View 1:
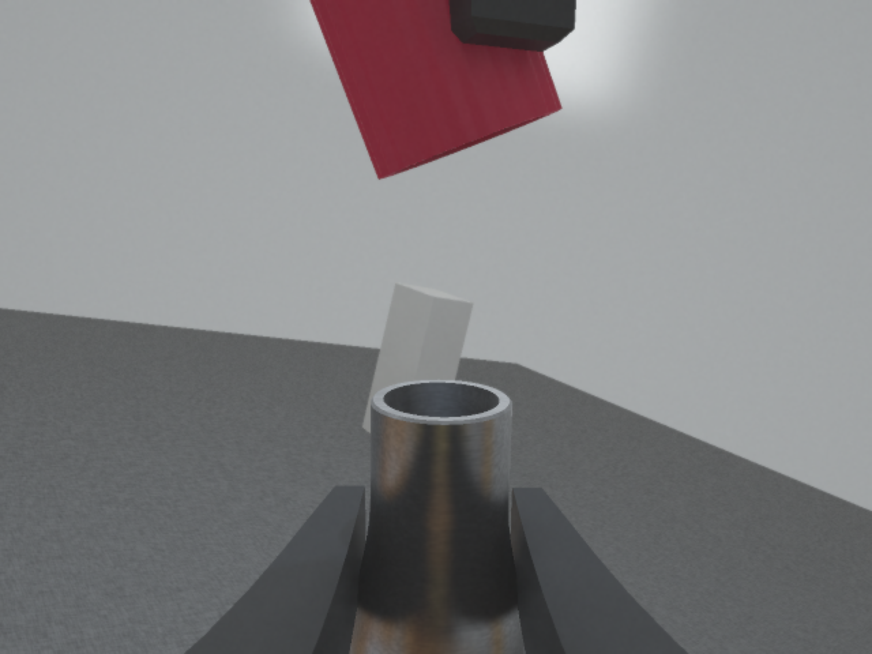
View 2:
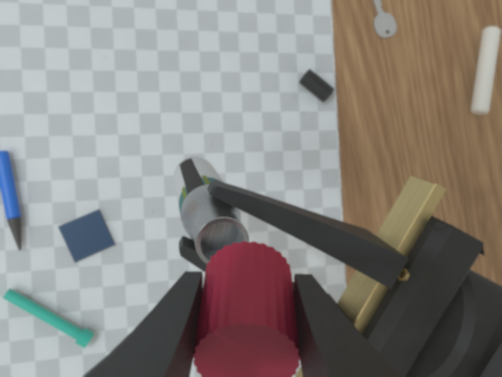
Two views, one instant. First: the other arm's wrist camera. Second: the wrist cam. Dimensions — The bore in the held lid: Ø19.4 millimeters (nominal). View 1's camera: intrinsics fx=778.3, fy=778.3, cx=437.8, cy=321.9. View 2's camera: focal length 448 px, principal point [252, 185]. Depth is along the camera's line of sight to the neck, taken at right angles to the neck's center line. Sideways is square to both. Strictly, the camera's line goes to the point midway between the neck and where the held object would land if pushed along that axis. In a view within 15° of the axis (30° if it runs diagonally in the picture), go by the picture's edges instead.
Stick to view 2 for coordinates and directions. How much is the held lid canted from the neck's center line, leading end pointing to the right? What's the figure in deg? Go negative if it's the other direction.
18
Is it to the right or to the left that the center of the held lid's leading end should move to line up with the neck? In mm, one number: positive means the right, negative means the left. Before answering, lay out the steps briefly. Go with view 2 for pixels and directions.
Leading end at [248, 275], neck at [222, 243]
Gap along the axis ≈ 32.2 mm
Pushed straight on, it lands at [230, 237]
Its miss has a component of 8.9 px to the right
Scale that way ≈ 2.96 px/mm
Offset = 8.9 / 2.96 = 3.0 mm
Final answer: -3.0
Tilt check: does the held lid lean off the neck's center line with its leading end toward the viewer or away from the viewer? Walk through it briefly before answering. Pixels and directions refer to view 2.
Leading end at [248, 275]
20 mm back along its center line: [247, 333]
If it were straight, that would be at [265, 310]
The difference has a component of 16.5 px away from the viewer
At about 3.85 px/mm, that's 16.5 / 3.85 = 4.3 mm
Its rear end leans asin(4.3 / 20) = 12° that way, so its leading end points toward the viewer
Final answer: Toward
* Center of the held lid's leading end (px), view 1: [469, 144]
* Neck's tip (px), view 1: [441, 398]
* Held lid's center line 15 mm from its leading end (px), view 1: [424, 21]
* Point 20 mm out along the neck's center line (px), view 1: [444, 244]
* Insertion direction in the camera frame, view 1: [-0.02, 0.98, 0.20]
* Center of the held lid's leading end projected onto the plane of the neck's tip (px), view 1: [462, 402]
